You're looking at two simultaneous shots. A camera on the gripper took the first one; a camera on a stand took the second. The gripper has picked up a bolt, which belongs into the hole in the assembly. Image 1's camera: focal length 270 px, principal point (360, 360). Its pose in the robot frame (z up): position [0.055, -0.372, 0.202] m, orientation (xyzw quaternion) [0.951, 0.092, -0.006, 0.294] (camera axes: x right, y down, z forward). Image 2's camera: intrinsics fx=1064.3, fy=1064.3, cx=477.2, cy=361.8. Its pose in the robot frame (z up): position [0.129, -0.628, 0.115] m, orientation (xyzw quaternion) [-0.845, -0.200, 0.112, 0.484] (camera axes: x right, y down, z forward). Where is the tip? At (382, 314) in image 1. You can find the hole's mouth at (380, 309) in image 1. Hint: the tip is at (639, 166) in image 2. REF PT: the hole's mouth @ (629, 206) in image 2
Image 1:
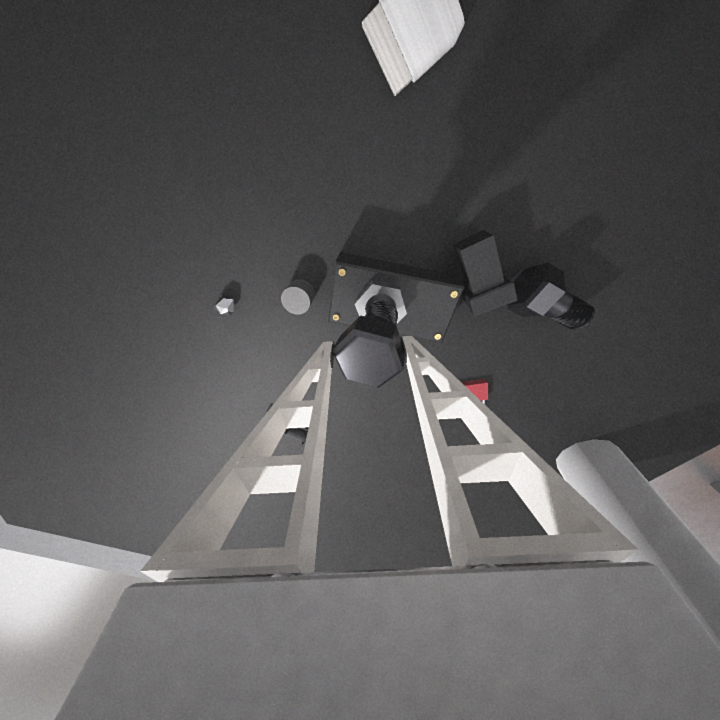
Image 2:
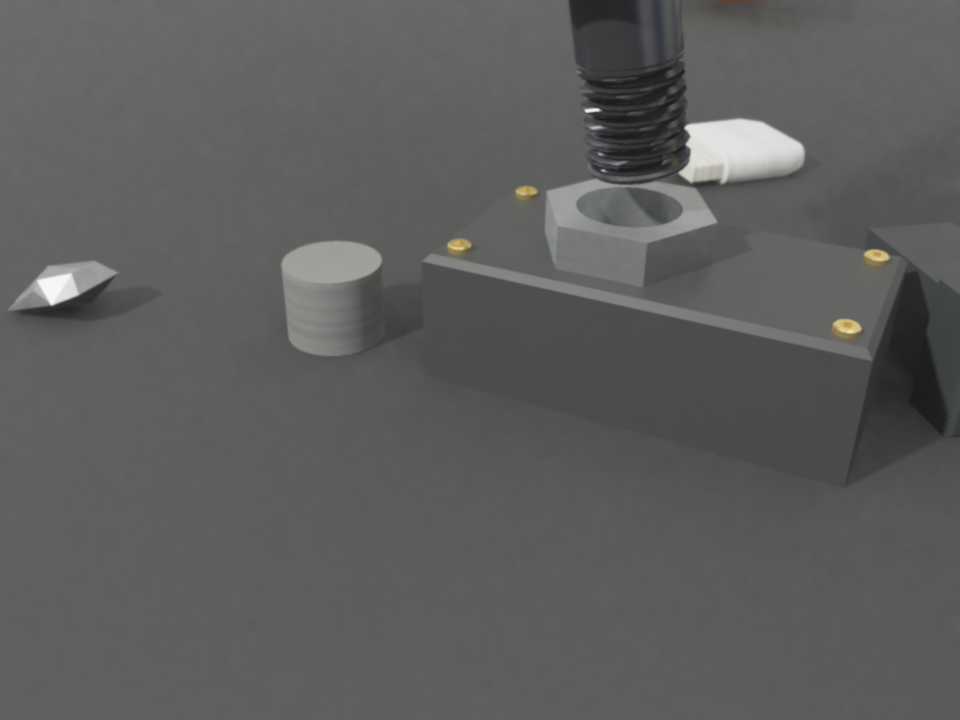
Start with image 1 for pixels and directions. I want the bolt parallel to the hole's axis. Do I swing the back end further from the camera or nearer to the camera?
nearer
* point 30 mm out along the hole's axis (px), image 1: (380, 330)
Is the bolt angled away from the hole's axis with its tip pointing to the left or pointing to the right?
right
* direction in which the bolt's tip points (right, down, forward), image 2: [0.16, 0.85, 0.50]
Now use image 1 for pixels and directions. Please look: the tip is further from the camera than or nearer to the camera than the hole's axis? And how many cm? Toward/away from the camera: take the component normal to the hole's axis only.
0.01 cm nearer
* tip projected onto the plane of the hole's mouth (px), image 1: (382, 308)
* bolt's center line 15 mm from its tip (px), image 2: (632, 88)
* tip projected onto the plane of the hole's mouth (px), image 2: (635, 206)
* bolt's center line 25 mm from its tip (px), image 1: (375, 334)
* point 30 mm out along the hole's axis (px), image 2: (642, 49)
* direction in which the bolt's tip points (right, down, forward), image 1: [0.22, -0.59, 0.78]
